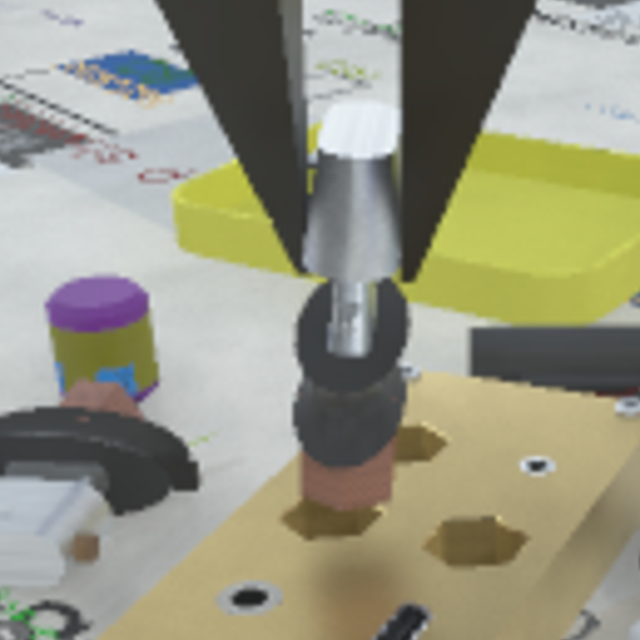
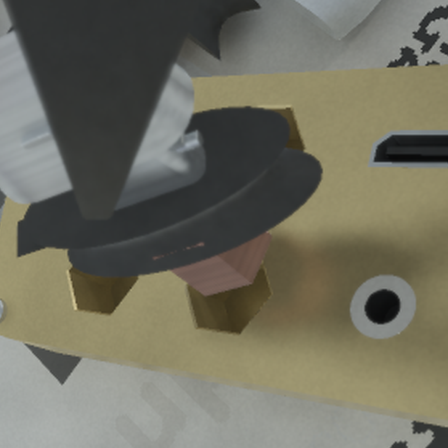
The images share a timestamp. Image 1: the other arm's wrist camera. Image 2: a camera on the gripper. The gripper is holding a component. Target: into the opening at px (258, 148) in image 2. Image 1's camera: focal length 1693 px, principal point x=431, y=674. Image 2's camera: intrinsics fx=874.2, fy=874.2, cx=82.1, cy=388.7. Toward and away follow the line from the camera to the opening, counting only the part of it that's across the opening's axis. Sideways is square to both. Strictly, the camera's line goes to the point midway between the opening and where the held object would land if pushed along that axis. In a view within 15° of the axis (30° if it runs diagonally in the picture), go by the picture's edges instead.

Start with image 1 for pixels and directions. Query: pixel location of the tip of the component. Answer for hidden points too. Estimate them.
x=347, y=486
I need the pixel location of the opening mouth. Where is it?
x=474, y=541
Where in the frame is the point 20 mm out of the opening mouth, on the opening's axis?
x=472, y=436
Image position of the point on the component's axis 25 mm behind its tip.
x=352, y=353
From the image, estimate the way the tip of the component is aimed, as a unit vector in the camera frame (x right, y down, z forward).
[-0.06, 0.80, 0.59]
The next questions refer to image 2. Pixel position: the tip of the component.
x=227, y=251
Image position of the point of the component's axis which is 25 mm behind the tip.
x=158, y=194
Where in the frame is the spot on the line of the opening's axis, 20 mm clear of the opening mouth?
x=208, y=106
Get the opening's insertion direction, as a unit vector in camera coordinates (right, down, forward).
[0.59, 0.14, 0.80]
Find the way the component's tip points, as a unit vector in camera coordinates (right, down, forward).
[0.56, 0.24, 0.79]
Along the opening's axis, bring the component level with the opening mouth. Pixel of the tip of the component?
x=247, y=263
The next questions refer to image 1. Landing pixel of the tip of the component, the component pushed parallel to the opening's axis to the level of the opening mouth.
x=350, y=527
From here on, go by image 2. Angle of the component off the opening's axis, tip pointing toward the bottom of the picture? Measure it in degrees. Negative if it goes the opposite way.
5
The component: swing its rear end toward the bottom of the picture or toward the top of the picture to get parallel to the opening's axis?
down
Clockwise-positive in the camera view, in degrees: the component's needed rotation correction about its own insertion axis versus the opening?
21°
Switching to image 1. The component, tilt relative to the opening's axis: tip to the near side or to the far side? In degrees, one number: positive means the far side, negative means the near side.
2
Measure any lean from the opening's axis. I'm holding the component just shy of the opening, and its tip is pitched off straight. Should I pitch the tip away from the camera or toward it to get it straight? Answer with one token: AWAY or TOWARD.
TOWARD
